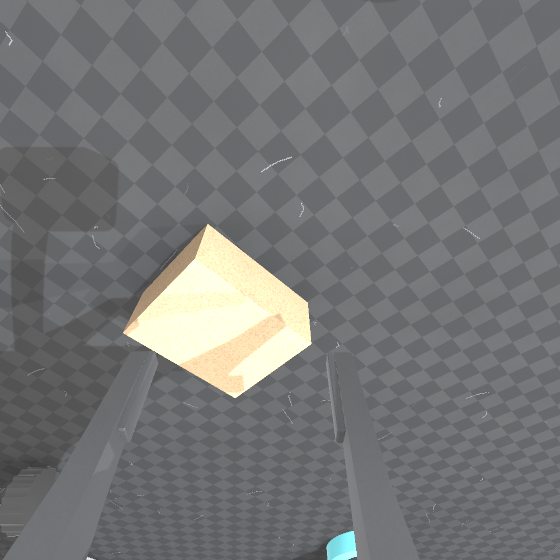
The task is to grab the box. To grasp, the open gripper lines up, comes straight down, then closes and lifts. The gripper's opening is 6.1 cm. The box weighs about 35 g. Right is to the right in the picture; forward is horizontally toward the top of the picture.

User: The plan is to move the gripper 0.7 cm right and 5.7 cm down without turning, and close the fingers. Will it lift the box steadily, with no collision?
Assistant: No
